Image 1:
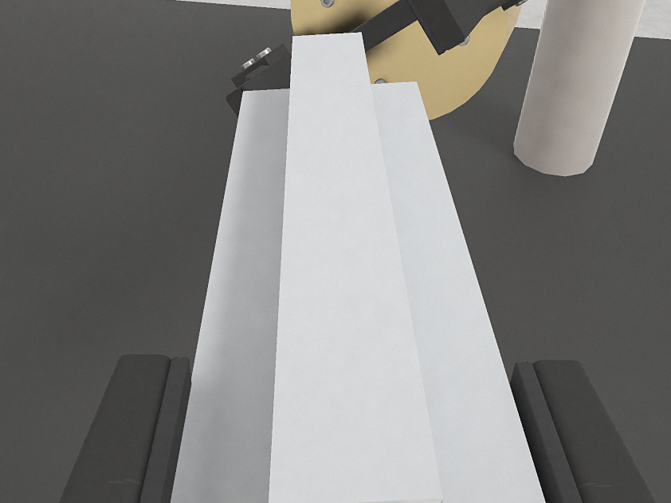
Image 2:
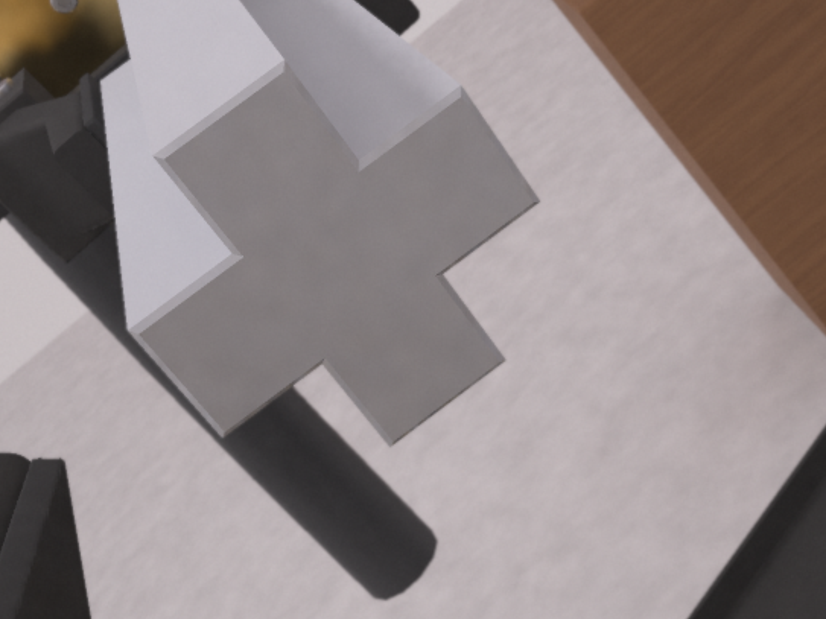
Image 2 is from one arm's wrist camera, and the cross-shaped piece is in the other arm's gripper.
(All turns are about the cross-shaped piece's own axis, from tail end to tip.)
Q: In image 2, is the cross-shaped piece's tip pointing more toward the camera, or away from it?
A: toward

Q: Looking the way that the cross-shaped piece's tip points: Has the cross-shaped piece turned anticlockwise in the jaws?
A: yes

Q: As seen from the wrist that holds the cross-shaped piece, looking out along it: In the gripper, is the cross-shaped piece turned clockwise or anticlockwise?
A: anticlockwise

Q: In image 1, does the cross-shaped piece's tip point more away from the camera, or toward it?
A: away
